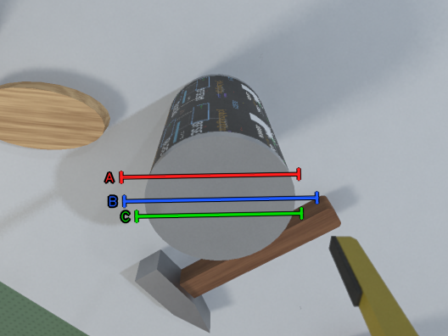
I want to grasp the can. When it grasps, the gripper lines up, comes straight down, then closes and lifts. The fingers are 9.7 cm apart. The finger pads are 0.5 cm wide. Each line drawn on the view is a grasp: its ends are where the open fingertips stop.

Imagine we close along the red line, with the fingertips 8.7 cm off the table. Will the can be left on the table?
No.
